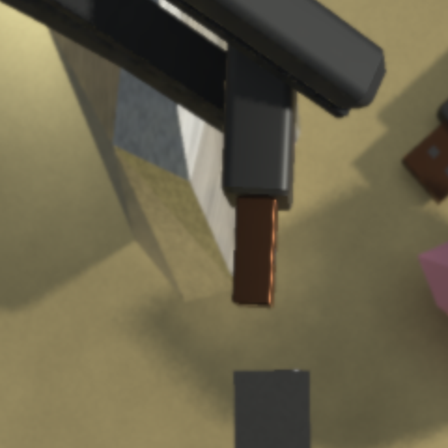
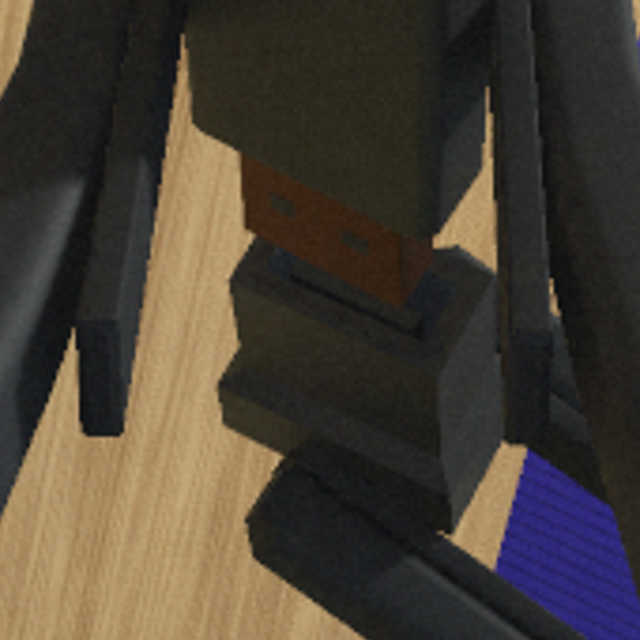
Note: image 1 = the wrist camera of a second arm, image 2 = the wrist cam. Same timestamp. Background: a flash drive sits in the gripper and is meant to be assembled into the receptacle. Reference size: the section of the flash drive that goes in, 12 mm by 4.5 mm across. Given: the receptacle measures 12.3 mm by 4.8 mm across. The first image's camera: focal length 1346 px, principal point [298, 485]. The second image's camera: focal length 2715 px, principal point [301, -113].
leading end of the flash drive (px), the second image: [337, 244]
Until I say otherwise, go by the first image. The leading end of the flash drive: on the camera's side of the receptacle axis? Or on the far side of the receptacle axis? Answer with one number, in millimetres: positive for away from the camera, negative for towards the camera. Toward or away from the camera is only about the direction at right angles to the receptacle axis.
0
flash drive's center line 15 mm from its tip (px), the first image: [259, 176]
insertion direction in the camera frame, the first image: [0.01, 1.00, 0.09]
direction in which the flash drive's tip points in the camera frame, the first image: [-0.05, 0.99, 0.10]
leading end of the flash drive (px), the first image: [253, 306]
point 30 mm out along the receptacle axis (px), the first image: [267, 109]
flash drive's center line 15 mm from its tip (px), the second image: [336, 116]
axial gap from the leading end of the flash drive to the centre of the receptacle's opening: 8 mm
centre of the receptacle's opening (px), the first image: [270, 370]
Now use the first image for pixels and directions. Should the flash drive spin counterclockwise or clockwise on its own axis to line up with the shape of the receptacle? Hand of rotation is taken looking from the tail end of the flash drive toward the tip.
counterclockwise
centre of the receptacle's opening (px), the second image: [361, 277]
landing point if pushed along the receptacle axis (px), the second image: [342, 297]
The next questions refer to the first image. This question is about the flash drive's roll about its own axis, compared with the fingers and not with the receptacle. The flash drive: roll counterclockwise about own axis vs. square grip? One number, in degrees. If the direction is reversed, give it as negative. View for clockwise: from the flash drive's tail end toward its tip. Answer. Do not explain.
-29
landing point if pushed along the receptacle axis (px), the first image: [254, 370]
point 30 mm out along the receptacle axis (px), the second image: [341, 38]
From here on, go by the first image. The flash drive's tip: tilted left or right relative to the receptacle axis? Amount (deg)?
3° left
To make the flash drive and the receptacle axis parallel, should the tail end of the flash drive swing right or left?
left
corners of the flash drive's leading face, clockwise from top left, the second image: [277, 179], [434, 259], [400, 311], [241, 229]
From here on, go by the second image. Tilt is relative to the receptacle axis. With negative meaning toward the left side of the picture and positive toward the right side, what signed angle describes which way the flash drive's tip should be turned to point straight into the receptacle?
+2°
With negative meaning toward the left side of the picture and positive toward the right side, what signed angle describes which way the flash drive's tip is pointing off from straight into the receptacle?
-2°
